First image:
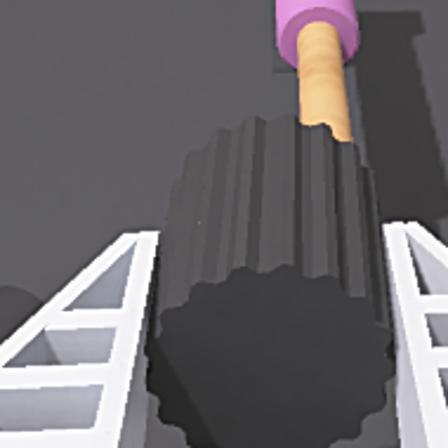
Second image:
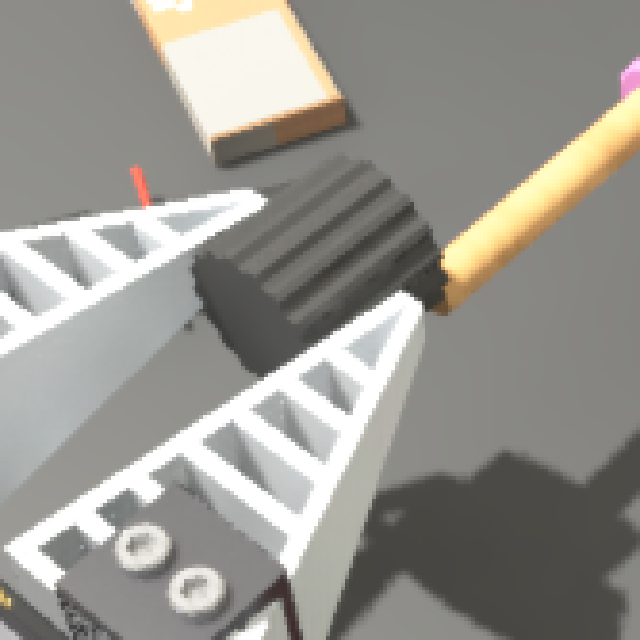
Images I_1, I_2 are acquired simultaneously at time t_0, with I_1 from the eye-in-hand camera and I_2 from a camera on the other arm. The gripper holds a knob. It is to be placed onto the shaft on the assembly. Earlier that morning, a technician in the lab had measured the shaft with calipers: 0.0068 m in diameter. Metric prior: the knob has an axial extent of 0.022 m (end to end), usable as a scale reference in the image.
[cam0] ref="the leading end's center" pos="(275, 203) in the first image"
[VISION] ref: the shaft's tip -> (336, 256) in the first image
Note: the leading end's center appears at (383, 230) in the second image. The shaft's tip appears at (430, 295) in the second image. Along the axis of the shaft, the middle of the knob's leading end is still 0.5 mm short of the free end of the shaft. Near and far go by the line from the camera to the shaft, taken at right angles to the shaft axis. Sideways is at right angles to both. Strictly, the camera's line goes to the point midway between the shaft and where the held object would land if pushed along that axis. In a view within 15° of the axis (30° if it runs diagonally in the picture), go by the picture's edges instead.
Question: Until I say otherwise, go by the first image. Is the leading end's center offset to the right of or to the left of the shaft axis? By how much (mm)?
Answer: left, 6.7 mm
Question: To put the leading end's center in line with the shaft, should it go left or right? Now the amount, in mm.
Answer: right, 6.7 mm
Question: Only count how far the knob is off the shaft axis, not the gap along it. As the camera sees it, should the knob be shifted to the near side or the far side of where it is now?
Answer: the far side
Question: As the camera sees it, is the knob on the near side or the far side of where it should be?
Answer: the near side
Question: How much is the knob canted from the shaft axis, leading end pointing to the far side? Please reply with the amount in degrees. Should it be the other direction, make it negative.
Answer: 0
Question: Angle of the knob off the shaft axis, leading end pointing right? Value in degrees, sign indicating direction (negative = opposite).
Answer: 2
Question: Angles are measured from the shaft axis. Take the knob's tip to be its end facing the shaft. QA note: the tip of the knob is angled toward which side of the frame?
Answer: Right
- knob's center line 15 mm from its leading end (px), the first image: (271, 309)
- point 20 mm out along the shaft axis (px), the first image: (349, 410)
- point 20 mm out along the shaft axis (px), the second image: (319, 389)
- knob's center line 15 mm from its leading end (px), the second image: (296, 297)
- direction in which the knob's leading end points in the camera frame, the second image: [0.66, -0.56, 0.50]
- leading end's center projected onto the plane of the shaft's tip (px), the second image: (386, 228)
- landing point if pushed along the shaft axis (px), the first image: (275, 200)
